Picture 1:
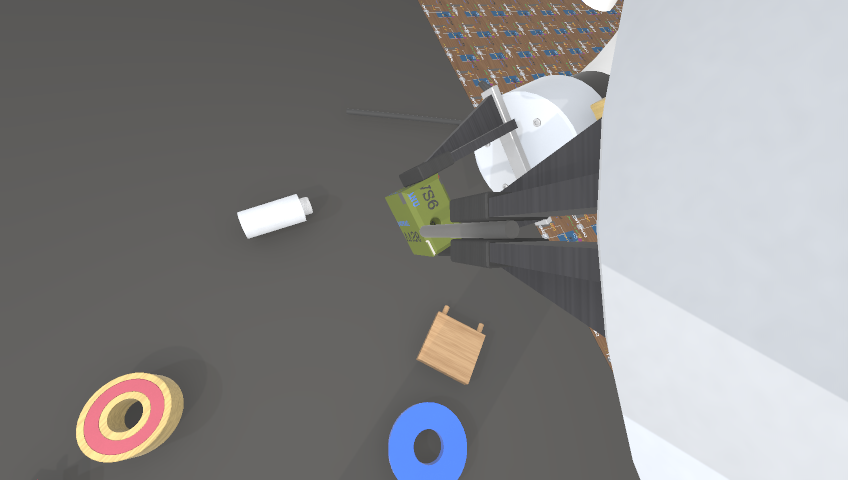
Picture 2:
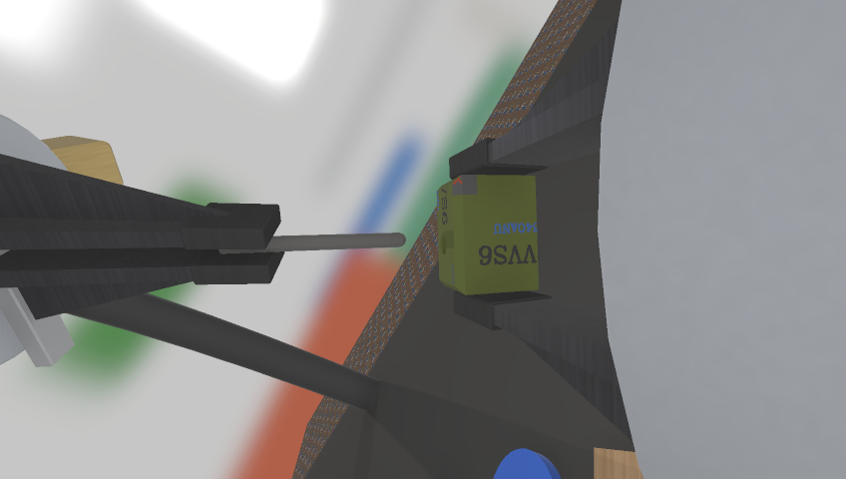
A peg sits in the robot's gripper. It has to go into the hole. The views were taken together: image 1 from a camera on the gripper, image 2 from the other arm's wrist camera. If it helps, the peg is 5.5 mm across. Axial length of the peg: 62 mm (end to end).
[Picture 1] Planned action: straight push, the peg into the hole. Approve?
No. Shift the peg 3.6 mm toward the top of the picture and 12.6 mm further from the camera. Then push it straight in.
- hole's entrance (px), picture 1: [436, 223]
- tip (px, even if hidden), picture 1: [423, 231]
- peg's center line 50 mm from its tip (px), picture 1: [488, 230]
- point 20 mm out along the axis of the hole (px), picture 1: [456, 222]
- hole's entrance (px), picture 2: [442, 245]
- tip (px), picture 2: [405, 239]
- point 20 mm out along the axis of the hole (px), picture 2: [384, 247]
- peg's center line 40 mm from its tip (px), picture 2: [291, 243]
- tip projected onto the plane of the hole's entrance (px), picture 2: [433, 238]
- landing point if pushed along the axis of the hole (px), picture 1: [413, 231]

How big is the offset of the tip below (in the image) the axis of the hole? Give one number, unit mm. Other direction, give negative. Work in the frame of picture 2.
-2.6

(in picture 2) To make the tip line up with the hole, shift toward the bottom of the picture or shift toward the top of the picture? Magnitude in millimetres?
down, 2.6 mm
